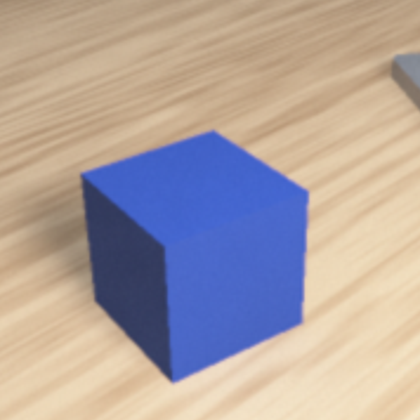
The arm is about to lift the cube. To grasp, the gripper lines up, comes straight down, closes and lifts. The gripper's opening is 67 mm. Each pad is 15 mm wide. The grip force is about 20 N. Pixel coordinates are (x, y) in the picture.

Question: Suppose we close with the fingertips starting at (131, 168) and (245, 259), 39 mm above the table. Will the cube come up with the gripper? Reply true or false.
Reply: true
